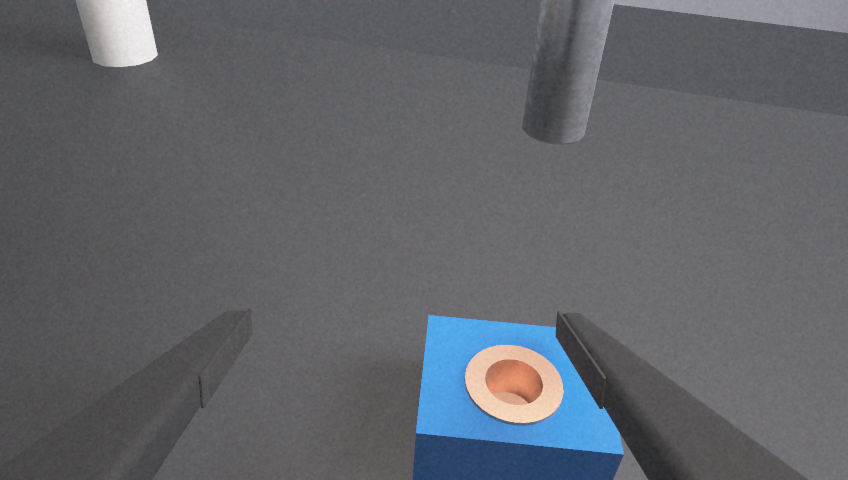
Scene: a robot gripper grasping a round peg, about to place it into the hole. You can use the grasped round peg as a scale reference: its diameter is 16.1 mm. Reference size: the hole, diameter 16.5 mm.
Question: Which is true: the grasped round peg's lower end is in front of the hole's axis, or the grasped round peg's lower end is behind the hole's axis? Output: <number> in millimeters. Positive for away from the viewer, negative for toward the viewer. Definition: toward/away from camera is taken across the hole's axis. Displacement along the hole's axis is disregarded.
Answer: 28.7

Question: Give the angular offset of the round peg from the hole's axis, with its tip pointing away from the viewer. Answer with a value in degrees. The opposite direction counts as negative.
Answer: -0.7

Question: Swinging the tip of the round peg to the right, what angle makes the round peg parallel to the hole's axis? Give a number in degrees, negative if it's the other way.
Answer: -0.6

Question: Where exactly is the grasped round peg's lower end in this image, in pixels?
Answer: (552, 131)

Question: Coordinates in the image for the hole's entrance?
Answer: (513, 381)

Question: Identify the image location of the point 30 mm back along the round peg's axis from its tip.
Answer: (575, 12)

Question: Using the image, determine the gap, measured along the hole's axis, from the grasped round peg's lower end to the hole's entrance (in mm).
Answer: 64.6 mm

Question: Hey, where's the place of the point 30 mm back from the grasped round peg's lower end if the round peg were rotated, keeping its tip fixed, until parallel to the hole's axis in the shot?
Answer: (576, 13)

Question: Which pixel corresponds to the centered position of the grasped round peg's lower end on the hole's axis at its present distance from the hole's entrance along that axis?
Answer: (555, 189)

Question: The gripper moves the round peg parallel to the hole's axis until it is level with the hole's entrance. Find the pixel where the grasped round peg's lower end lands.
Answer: (516, 312)
